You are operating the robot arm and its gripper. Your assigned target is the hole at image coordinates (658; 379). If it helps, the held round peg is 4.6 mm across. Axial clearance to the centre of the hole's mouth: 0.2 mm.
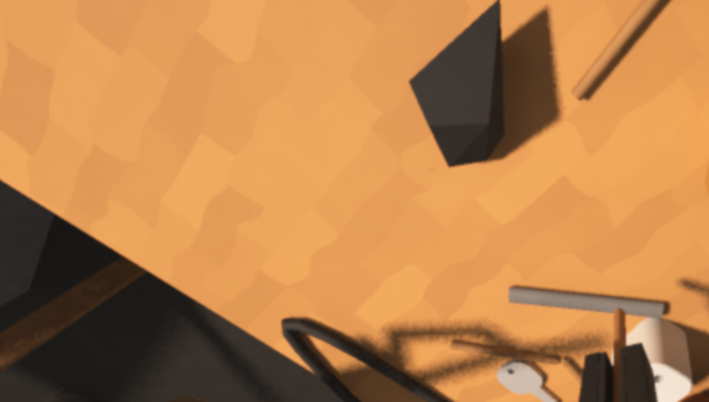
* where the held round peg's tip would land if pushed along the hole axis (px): x=619, y=308
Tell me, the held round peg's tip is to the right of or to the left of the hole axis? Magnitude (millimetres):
15.1 mm left
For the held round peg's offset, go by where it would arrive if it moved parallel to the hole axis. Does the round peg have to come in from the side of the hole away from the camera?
No
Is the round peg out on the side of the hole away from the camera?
No
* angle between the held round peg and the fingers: 0°
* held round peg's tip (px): x=619, y=309
